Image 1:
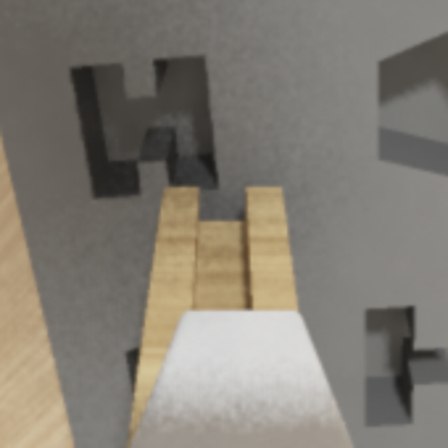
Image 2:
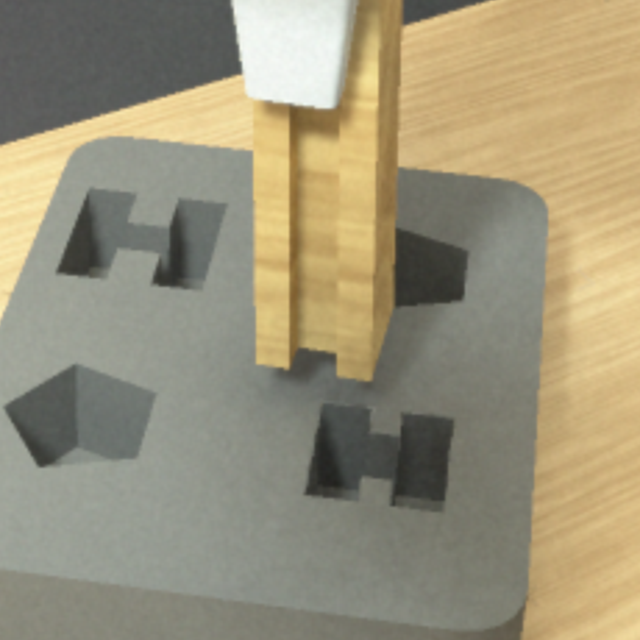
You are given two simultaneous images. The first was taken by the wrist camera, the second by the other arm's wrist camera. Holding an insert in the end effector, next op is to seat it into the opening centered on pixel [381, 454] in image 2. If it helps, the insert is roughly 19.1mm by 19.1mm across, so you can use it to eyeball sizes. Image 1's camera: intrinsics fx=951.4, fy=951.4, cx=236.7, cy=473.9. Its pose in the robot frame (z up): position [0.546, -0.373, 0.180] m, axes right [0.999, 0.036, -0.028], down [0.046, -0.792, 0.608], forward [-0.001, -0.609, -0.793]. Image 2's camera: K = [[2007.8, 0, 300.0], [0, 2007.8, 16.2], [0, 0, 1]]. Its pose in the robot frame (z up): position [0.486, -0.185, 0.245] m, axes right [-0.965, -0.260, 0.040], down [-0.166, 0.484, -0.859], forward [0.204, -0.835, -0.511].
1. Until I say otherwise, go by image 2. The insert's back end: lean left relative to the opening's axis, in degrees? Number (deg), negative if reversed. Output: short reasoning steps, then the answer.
Tip at (325, 335)
30 mm back along its center line: (327, 188)
If it were straight, that would be at (334, 188)
The difference has a component of 7.4 px left
At about 6.3 px/mm, that's 7.4 / 6.3 = 1.2 mm
Its back end leans asin(1.2 / 30) = 2° that way, so its tip points right
Final answer: 2

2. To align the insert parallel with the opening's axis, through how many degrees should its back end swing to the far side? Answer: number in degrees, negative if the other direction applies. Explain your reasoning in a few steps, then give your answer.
If it were straight, the insert would be seen about 50° from end-on
It's seen about 50° from end-on
Its back end leans 50 - 50 = 0°
Final answer: 0

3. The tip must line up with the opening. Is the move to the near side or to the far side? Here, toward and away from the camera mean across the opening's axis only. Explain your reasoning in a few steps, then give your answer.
Image 2: tip at (325, 335), opening at (381, 454)
Image 1: tip at (223, 243), opening at (146, 131)
Let g be the gap along the axis, d the offset away from image 2's camera, and s the offset to the right in image 2
s ≈ -10.4 mm
In image 2 it looks 18.5 mm out along the axis: 0.73 g + 0.68 d + 0.01 s = 18.5
In image 1 it looks 12.3 mm out along the axis: 0.32 g + 0.82 d + 0.47 s = 12.3
Solving: g = 9.4 mm, d = 17.3 mm
Final answer: Near side

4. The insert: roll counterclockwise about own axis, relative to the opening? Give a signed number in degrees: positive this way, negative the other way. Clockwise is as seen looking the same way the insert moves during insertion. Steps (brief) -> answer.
Across its tip, its midline runs from (270, 327) to (382, 343)
Matched to the opening, that would run from (269, 330) to (383, 340)
So it's rolled about 5° clockwise
Final answer: -5

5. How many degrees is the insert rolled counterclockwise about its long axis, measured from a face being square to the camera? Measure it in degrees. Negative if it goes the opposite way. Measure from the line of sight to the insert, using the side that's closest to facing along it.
-12
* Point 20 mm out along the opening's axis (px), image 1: (132, 174)
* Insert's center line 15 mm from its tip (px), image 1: (223, 282)
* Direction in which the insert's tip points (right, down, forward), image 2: [0.00, 0.86, 0.51]
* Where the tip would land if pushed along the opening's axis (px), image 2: (323, 377)
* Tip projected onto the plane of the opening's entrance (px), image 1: (225, 221)
